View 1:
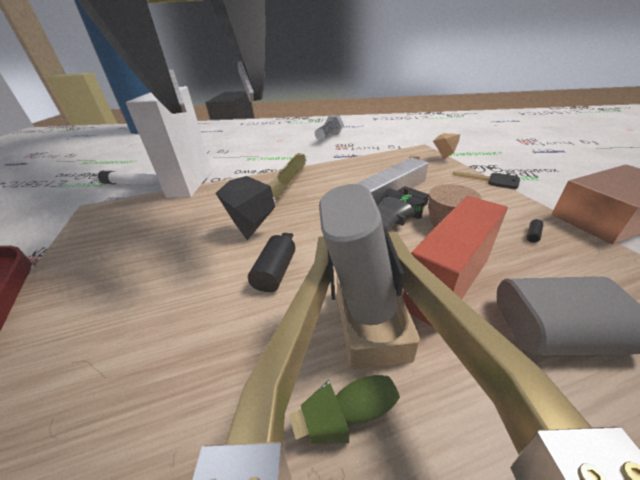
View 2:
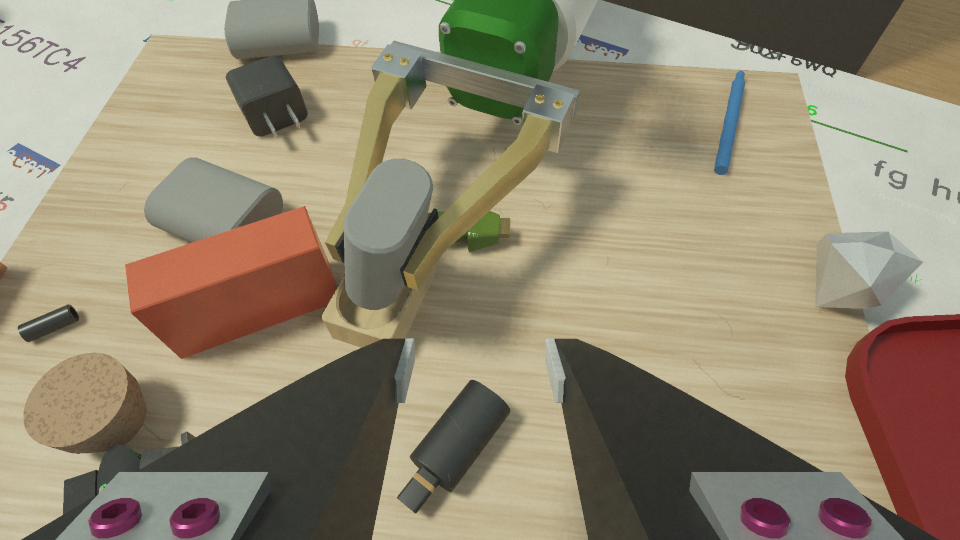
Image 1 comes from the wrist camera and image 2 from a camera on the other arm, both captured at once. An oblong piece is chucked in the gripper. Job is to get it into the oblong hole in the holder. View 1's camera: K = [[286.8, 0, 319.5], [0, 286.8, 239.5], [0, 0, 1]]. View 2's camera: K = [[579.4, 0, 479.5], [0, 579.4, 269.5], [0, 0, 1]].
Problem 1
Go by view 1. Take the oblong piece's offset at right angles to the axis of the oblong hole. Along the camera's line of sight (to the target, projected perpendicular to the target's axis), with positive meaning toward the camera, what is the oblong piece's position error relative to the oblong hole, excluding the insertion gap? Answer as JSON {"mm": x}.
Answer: {"mm": 1.9}
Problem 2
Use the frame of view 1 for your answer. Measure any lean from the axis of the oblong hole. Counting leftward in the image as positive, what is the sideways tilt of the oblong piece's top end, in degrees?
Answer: 12.8°
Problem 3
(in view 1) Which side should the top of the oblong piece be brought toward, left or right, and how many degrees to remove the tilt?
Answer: Right, 12.8°
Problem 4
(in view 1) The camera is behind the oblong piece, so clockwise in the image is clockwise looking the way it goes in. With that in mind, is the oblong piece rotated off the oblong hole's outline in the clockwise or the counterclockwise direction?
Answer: It's rotated off in the clockwise direction.
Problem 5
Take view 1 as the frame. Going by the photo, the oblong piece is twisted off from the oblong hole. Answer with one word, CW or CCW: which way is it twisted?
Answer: CW
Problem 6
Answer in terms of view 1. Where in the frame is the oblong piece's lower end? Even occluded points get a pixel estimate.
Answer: (369, 291)
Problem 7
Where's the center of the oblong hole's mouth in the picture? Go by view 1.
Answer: (373, 302)
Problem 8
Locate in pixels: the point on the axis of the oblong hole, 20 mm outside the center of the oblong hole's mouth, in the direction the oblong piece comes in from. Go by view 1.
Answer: (375, 273)
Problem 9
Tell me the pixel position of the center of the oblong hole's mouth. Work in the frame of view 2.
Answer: (380, 280)
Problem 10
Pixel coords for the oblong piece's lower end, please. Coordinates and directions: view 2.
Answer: (383, 267)
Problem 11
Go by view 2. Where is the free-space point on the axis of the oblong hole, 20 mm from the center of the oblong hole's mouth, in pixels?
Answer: (372, 253)
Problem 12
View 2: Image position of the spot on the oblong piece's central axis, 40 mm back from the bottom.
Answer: (388, 216)
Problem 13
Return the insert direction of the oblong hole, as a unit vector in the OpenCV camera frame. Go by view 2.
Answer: [0.01, 0.54, 0.84]
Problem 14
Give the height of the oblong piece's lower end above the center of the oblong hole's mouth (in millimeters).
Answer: 9.3 mm
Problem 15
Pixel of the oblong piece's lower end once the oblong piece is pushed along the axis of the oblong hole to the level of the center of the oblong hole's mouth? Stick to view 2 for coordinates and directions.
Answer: (386, 279)
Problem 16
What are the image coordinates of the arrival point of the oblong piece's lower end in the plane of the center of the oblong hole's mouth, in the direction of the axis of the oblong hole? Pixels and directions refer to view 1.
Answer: (368, 304)
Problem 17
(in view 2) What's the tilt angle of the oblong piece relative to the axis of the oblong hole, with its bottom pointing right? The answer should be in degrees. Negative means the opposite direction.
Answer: -9.4
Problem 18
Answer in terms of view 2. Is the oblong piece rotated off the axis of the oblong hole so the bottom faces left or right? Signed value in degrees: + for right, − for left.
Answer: -9.4
